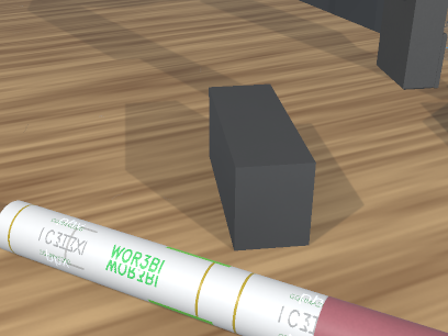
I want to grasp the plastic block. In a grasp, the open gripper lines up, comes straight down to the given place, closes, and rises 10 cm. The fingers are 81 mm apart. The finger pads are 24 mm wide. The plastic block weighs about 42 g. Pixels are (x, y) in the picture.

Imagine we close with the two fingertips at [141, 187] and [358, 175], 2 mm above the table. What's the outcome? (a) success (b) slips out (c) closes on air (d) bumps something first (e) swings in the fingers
a
